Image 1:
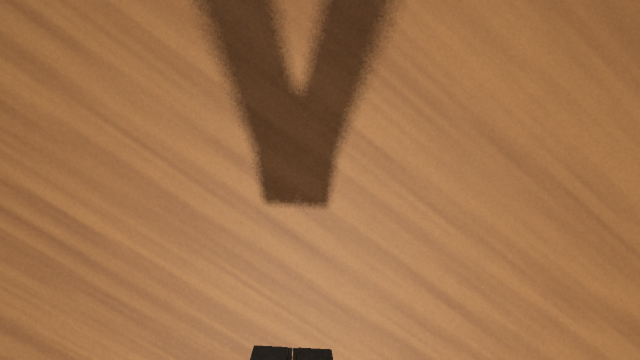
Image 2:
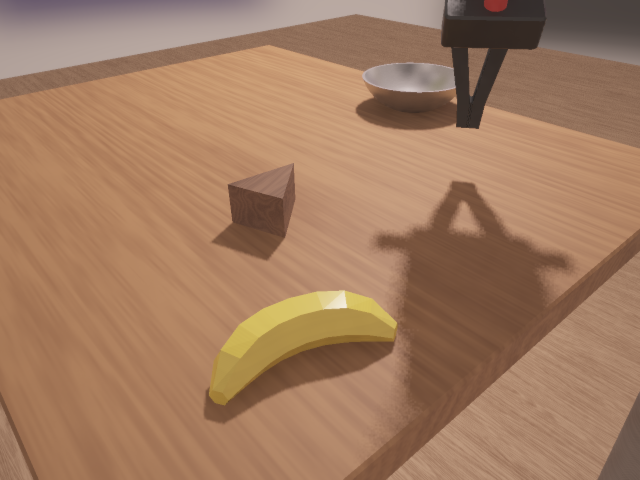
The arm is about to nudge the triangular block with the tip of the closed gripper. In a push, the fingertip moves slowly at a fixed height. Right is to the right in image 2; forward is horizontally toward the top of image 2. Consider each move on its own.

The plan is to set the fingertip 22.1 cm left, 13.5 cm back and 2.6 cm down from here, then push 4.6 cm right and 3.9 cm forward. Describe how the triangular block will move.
It slides, and turns counterclockwise by about 15° (seen from above).

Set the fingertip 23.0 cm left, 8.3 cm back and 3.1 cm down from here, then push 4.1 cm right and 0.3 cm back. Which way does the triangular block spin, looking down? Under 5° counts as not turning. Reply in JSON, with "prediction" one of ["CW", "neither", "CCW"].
{"prediction": "CCW"}

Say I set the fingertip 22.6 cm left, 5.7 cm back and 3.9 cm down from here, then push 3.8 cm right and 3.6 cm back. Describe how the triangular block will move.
It slides, and turns counterclockwise by about 40° (seen from above).

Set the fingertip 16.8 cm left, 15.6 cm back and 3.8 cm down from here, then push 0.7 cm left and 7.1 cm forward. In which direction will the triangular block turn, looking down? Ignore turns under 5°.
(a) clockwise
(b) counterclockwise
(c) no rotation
b
